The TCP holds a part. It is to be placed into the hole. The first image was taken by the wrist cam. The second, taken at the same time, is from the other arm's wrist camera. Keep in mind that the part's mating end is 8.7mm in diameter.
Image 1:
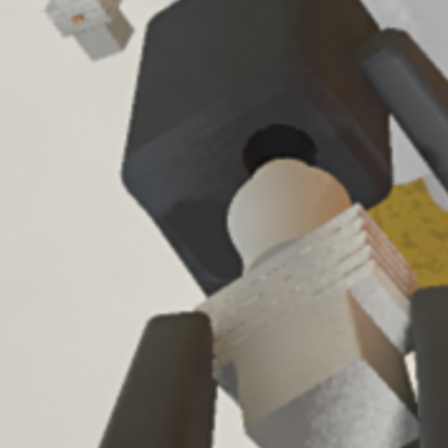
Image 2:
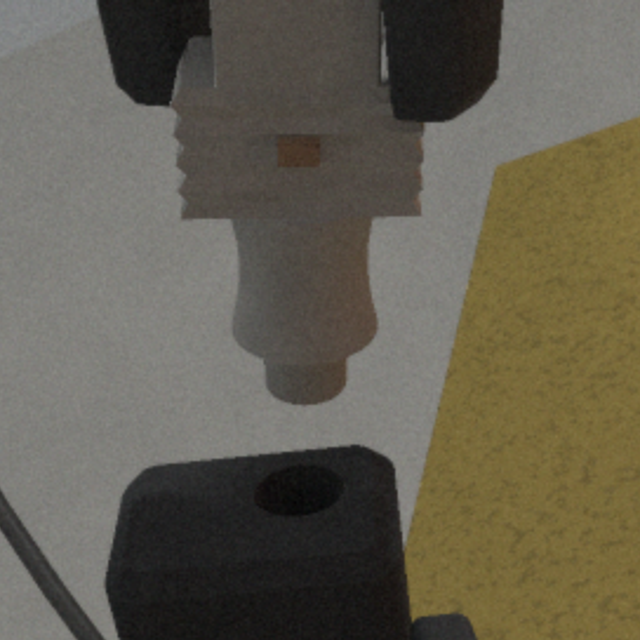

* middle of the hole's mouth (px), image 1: (280, 157)
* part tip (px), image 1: (283, 187)
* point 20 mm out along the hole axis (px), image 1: (278, 245)
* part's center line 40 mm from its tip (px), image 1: (327, 391)
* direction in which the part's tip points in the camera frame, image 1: [-0.13, -0.60, 0.79]
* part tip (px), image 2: (305, 383)
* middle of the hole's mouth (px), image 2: (299, 489)
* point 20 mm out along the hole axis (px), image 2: (273, 326)
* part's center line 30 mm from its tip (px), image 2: (299, 107)
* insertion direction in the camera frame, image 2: [0.14, 0.77, 0.63]
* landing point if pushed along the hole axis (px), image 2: (319, 476)
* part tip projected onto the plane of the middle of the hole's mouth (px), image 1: (285, 137)
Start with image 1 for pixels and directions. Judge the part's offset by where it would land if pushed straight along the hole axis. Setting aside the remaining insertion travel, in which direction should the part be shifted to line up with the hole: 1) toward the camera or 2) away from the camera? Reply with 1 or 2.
2
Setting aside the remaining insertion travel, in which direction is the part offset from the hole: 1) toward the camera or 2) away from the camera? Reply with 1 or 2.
1
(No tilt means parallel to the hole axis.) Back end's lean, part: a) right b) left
a
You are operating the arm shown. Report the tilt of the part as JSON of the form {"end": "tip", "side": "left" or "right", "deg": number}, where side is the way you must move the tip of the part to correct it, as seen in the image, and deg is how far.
{"end": "tip", "side": "right", "deg": 7}
